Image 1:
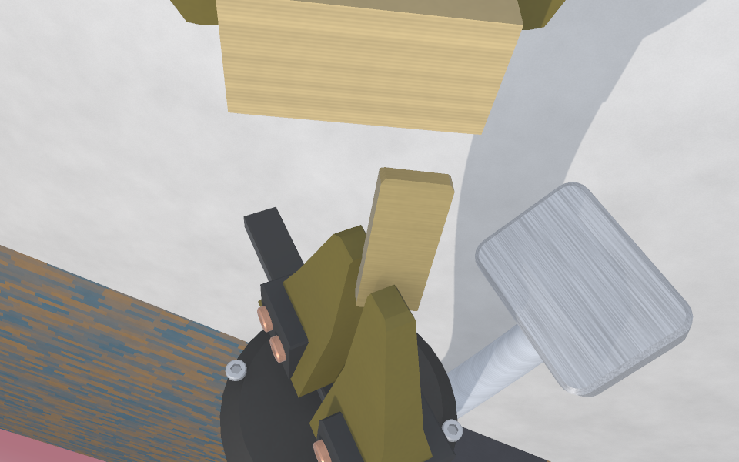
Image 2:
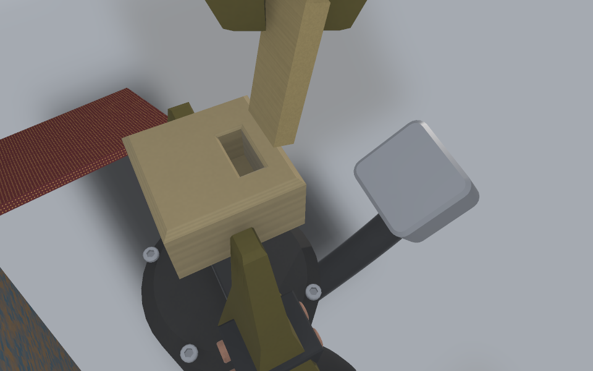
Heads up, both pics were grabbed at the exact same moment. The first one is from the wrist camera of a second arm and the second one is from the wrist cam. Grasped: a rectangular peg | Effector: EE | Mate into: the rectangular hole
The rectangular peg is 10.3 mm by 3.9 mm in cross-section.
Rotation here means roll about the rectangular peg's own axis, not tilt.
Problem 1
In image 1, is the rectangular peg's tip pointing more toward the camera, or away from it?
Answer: Toward

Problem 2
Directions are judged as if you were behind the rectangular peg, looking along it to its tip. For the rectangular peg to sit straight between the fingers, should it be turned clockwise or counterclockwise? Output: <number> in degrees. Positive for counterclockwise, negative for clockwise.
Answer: -27

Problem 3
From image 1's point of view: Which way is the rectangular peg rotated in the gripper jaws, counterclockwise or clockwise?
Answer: Clockwise
